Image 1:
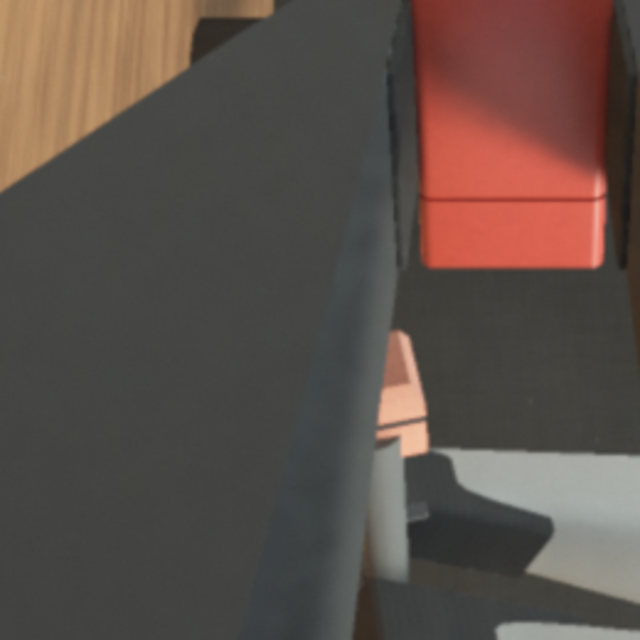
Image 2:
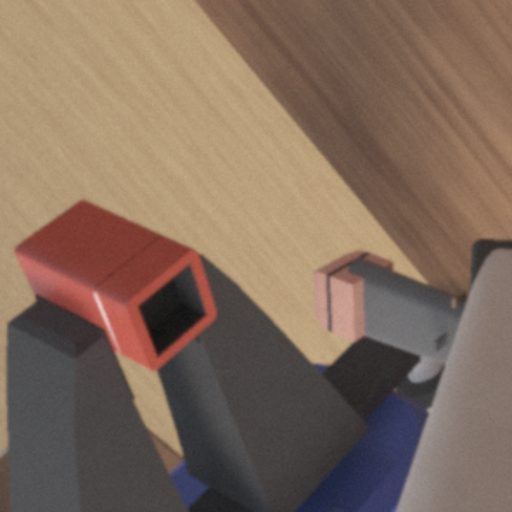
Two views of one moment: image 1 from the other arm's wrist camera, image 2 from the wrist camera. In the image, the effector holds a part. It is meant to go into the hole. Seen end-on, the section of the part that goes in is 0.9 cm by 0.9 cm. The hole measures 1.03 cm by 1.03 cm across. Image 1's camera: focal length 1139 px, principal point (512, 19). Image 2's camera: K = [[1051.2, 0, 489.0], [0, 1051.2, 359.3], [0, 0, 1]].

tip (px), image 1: (367, 363)
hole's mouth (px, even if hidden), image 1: (512, 214)
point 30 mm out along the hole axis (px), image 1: (512, 477)
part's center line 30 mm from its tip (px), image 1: (385, 568)
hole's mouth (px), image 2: (174, 310)
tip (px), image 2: (329, 284)
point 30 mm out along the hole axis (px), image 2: (333, 388)
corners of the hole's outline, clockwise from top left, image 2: (138, 306), (189, 264), (206, 314), (158, 356)
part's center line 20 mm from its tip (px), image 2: (442, 327)
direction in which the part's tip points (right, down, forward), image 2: [-0.84, -0.33, 0.44]
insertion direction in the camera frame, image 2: [-0.84, -0.37, 0.39]
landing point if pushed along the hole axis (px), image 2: (230, 240)
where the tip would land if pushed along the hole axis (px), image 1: (355, 190)
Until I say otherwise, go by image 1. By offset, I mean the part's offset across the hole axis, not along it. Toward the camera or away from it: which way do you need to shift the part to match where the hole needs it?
Toward
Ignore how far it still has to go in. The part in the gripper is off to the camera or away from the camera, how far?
Away from the camera, 4.7 mm.
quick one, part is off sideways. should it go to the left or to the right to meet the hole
to the right
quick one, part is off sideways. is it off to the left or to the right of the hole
to the left
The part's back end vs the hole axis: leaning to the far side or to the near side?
far side
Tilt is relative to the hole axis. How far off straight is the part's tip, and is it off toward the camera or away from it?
4°, toward the camera
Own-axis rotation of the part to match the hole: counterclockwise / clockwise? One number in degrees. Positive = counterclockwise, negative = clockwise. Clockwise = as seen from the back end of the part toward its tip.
14
